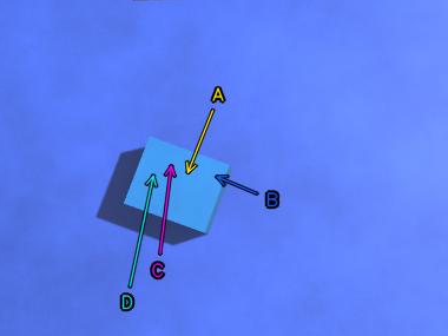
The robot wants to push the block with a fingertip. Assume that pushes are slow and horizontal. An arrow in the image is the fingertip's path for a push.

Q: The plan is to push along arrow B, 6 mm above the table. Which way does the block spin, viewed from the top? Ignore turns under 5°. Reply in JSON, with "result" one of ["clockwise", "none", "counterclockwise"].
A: {"result": "counterclockwise"}
